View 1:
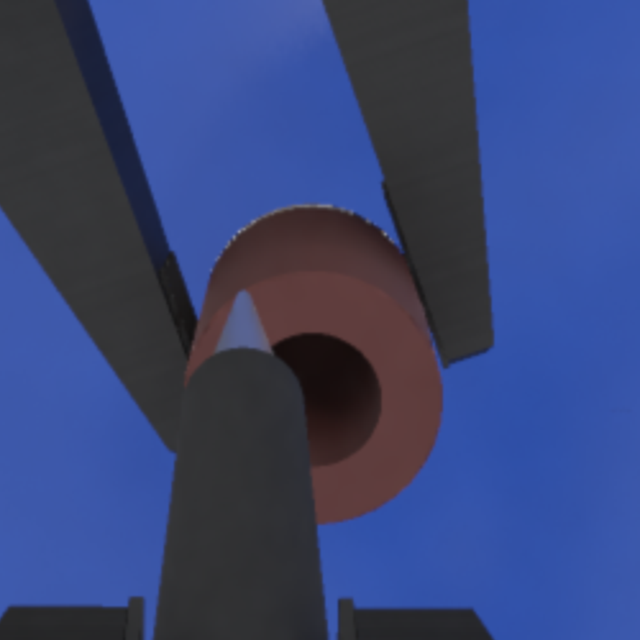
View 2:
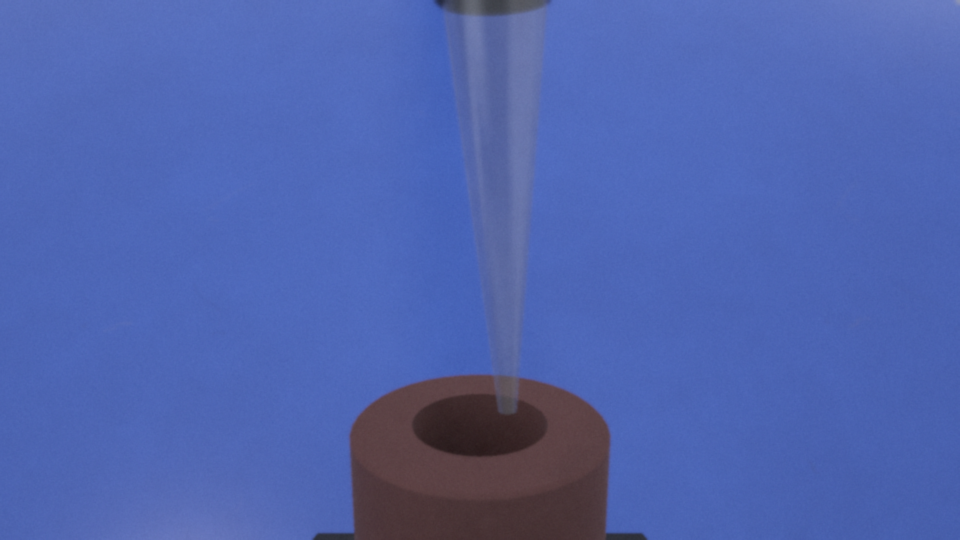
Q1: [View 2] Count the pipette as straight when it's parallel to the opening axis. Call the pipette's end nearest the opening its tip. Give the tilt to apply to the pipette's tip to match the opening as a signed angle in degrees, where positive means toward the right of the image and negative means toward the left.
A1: -2°
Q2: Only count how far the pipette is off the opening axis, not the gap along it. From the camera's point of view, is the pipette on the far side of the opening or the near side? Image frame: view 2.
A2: The near side
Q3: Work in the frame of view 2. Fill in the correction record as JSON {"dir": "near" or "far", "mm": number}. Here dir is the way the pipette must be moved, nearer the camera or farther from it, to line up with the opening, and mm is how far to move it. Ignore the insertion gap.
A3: {"dir": "far", "mm": 15.4}
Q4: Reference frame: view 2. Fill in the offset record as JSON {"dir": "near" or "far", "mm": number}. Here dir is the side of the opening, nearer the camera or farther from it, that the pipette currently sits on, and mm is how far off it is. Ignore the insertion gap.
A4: {"dir": "near", "mm": 15.4}
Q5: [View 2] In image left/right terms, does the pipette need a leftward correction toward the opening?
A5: Yes
